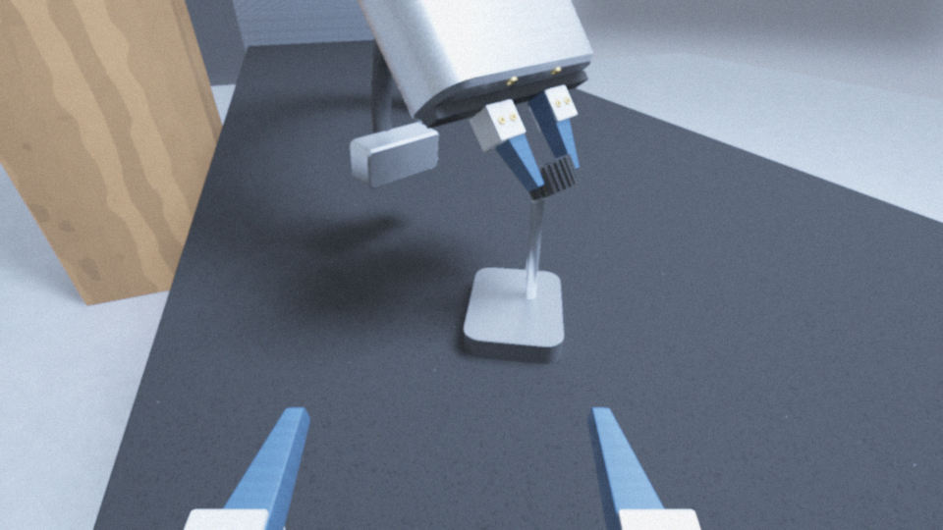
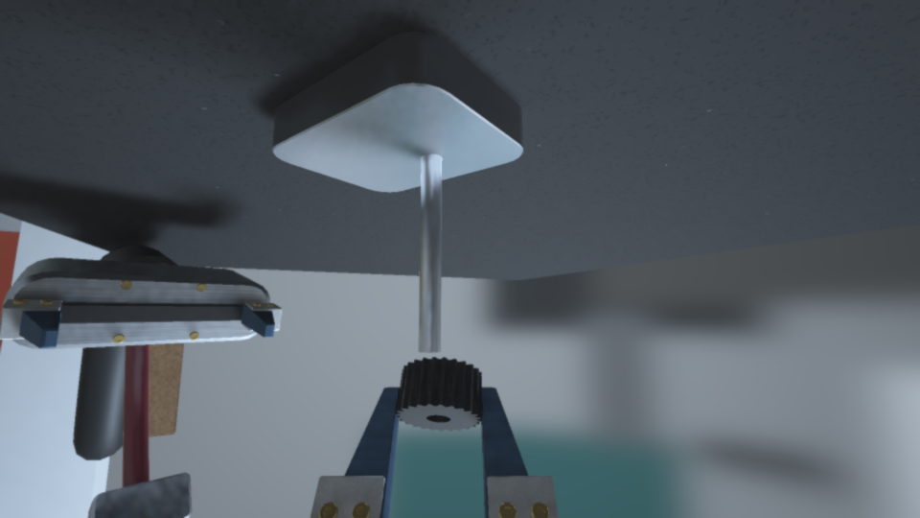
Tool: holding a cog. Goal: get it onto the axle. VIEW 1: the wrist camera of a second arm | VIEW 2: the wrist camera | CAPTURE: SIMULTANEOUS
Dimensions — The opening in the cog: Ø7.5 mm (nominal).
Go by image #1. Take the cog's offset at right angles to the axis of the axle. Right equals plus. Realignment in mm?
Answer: -8.8 mm
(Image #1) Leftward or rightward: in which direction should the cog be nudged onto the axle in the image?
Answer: Leftward
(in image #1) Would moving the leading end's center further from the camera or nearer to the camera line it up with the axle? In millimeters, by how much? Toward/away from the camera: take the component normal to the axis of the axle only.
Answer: Further, 1.5 mm
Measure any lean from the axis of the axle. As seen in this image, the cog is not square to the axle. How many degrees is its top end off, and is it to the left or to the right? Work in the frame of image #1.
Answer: 27 degrees, to the left
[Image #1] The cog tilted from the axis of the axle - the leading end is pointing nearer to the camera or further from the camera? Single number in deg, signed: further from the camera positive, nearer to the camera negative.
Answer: -16
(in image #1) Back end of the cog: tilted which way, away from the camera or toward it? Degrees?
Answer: Away from the camera, 16°
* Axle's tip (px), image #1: (537, 201)
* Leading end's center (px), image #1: (555, 190)
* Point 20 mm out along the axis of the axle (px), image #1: (540, 165)
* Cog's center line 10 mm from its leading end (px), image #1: (548, 172)
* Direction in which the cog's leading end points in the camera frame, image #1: [0.40, 0.89, 0.19]
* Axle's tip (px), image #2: (429, 351)
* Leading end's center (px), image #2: (442, 373)
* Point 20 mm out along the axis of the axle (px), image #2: (428, 419)
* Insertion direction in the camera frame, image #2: [0.00, -0.99, 0.14]
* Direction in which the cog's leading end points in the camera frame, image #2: [0.05, -0.78, 0.63]
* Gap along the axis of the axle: 7.9 mm
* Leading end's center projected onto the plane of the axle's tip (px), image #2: (442, 349)
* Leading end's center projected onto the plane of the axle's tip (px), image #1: (554, 204)
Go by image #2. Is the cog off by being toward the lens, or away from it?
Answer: Away from the lens, 7.9 mm.
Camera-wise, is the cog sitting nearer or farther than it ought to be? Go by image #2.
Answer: farther
